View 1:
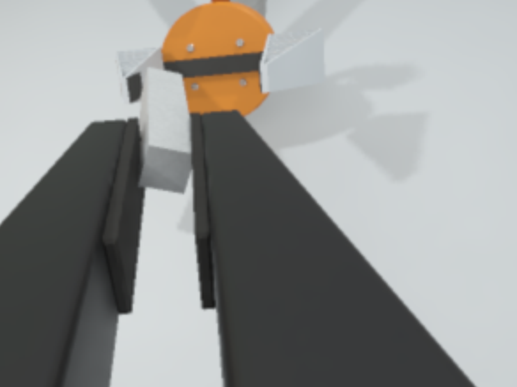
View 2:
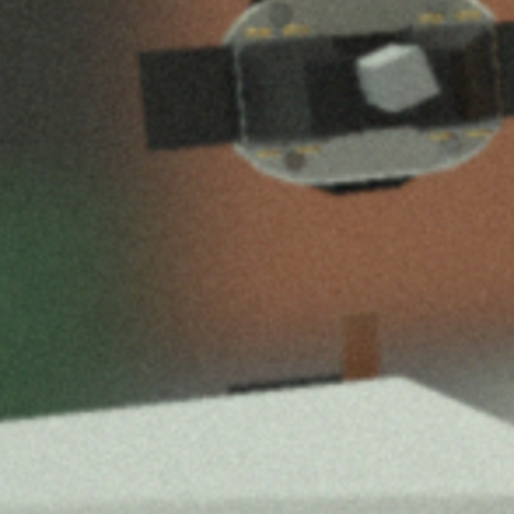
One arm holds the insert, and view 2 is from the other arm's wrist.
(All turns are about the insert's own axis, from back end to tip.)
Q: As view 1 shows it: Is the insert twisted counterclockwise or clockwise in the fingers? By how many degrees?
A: 19° clockwise
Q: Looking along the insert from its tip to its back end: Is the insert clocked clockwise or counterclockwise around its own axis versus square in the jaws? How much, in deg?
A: 19° counterclockwise
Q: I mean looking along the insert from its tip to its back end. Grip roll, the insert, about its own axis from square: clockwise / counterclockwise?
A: counterclockwise
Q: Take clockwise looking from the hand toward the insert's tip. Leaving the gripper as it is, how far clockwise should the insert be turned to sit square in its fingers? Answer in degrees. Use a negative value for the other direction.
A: -19
